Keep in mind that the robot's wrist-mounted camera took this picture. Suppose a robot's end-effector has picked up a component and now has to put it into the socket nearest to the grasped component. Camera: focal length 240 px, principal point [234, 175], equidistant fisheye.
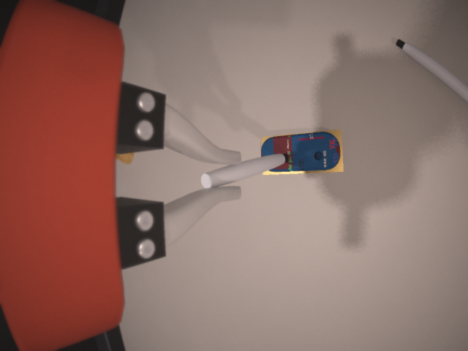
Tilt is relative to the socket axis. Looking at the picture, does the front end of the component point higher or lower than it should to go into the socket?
higher
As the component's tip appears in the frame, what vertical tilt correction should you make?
Tip tilted down
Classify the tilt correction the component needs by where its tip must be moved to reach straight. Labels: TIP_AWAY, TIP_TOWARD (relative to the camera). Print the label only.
TIP_AWAY
